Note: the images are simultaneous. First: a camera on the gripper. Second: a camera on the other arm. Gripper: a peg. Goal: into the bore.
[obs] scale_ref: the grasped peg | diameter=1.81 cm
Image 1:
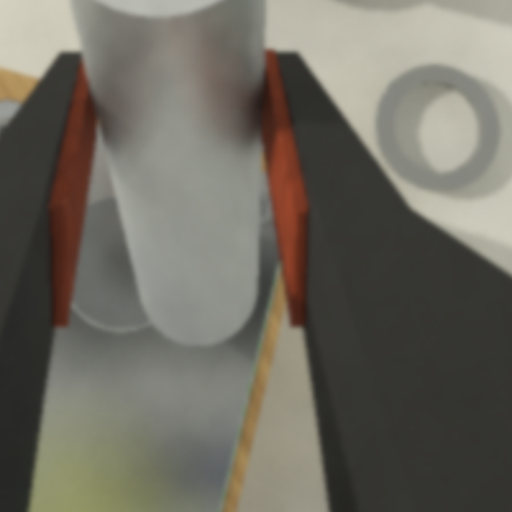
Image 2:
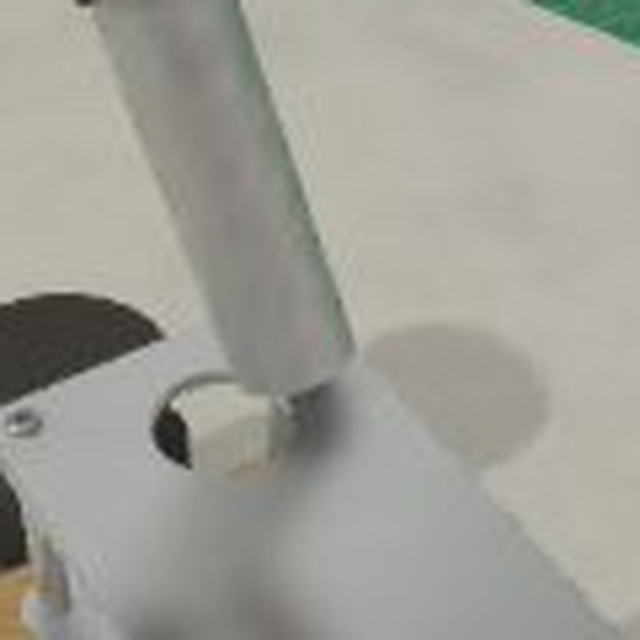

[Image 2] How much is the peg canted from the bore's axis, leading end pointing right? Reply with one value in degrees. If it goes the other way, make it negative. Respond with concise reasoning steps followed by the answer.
Leading end at (294, 359)
50 mm back along its center line: (176, 38)
If it were straight, that would be at (291, 63)
The difference has a component of 114.8 px left
At about 8.13 px/mm, that's 114.8 / 8.13 = 14.1 mm
Its rear end leans asin(14.1 / 50) = 16° that way, so its leading end points right
Answer: +16
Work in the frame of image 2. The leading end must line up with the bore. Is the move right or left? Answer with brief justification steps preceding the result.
Leading end at (294, 359), bore at (222, 421)
Gap along the axis ≈ 5.3 mm
Pushed straight in, it lands at (294, 386)
Its miss has a component of 73.2 px right
Scale that way ≈ 7.03 px/mm
Offset = 73.2 / 7.03 = 10.4 mm
Answer: Left
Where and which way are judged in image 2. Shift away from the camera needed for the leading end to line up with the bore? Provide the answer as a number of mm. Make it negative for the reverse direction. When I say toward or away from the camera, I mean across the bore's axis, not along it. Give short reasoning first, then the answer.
Leading end at (294, 359), bore at (222, 421)
Gap along the axis ≈ 5.3 mm
Pushed straight in, it lands at (294, 386)
Its miss has a component of 33.2 px farther from the camera
Scale that way ≈ 5.05 px/mm
Offset = 33.2 / 5.05 = 6.6 mm
Answer: -6.6
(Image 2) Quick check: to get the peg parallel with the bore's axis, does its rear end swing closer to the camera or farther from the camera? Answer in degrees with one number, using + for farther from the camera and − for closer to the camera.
-13
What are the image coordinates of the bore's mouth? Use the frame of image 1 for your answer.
(121, 262)
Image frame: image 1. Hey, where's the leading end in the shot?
(198, 283)
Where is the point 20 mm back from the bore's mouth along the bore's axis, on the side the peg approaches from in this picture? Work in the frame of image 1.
(115, 270)
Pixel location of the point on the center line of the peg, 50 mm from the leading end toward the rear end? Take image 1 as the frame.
(185, 155)
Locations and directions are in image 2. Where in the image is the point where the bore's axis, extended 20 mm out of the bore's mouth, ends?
(216, 317)
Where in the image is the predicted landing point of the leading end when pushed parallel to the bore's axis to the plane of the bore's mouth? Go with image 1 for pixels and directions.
(197, 281)
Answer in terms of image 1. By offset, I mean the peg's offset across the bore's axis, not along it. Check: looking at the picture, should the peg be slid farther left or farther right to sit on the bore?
Farther left
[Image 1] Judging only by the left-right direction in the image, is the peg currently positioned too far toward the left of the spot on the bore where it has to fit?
No
